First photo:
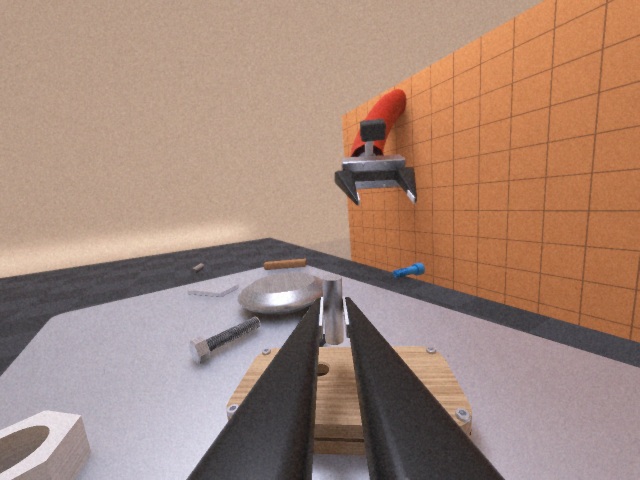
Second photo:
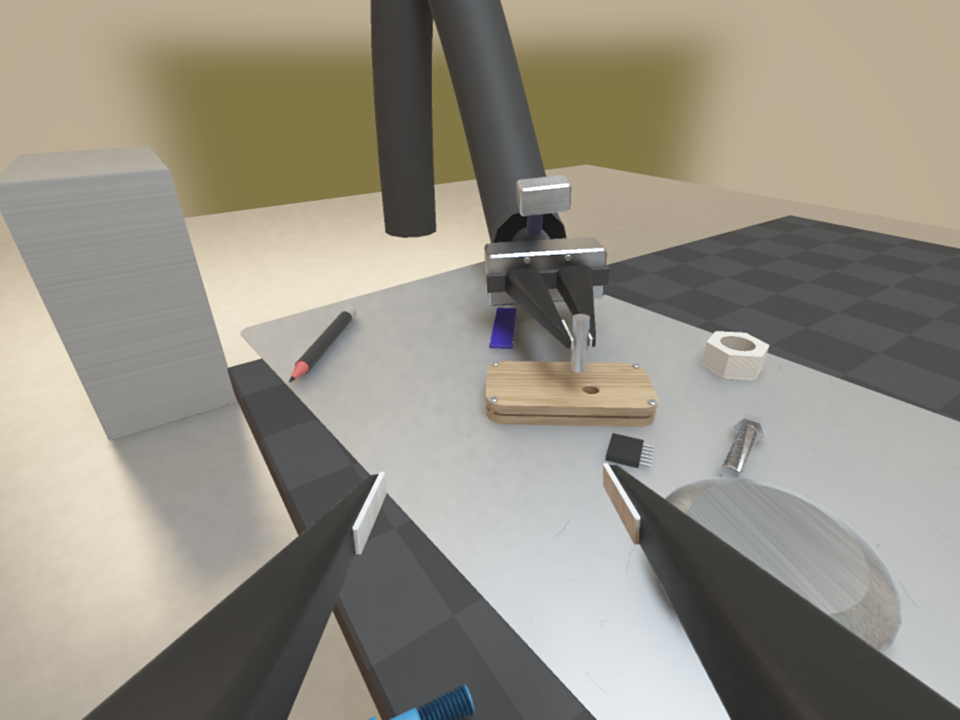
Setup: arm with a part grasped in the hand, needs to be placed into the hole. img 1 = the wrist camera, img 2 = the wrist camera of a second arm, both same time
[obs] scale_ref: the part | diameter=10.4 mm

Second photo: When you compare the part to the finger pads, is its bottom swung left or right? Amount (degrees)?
0°
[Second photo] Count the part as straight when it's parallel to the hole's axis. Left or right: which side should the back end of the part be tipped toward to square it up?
Right
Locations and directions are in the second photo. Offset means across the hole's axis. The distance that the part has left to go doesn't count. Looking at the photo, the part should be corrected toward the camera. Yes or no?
No
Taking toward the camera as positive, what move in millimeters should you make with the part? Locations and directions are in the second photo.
-3 mm
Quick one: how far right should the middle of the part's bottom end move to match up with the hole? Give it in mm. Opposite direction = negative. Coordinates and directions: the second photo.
9
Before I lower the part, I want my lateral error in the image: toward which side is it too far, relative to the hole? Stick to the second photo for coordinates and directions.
The left.
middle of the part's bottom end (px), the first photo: (334, 339)
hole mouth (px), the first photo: (319, 368)
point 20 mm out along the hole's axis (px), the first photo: (316, 335)
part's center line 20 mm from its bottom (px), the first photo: (333, 305)
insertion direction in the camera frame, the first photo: [0.08, 0.98, 0.17]
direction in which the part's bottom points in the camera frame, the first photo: [0.05, 0.98, 0.19]
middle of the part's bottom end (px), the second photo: (578, 368)
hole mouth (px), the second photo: (590, 388)
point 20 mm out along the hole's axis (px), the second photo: (593, 362)
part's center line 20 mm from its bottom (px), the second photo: (580, 340)
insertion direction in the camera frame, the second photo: [0.01, 0.87, 0.49]
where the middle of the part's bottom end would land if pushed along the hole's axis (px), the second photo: (576, 390)
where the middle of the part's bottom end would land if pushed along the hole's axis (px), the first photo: (336, 366)
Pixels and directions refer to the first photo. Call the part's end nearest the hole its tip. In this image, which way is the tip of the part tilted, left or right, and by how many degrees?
Left, 2 degrees
